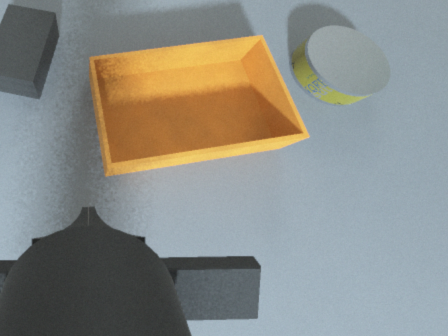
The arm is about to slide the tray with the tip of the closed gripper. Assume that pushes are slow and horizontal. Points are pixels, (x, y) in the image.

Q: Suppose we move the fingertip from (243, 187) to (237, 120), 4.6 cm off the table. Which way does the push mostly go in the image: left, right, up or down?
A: up

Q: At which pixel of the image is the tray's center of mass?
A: (184, 106)

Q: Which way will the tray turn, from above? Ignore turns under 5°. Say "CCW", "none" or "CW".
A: CCW
